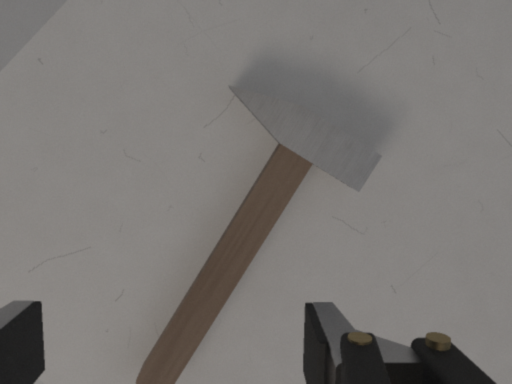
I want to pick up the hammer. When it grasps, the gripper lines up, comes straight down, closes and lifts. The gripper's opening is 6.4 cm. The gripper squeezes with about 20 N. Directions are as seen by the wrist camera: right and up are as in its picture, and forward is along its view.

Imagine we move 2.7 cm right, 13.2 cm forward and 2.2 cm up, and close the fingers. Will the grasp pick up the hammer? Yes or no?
Yes

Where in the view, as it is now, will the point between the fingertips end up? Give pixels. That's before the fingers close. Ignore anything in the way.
(268, 217)
